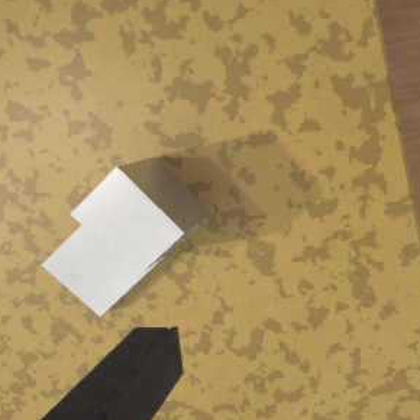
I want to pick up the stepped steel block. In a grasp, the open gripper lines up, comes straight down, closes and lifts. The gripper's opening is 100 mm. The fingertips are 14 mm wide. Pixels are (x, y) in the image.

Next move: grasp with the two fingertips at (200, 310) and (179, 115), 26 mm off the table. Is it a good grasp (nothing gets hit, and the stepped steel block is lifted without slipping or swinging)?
No
